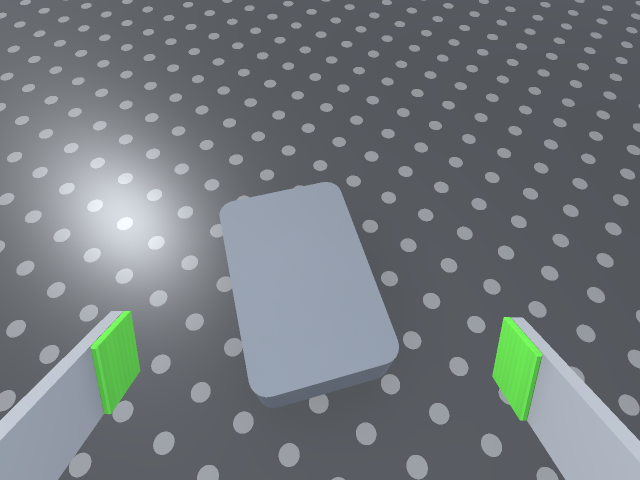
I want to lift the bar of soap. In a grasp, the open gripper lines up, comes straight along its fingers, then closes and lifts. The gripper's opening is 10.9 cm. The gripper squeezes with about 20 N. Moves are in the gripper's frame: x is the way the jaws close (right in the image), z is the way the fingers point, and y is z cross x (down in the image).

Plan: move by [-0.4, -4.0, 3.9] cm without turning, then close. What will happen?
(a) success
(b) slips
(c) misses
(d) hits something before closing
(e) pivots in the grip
c

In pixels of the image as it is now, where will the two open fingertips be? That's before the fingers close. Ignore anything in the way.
[159, 185] and [459, 190]
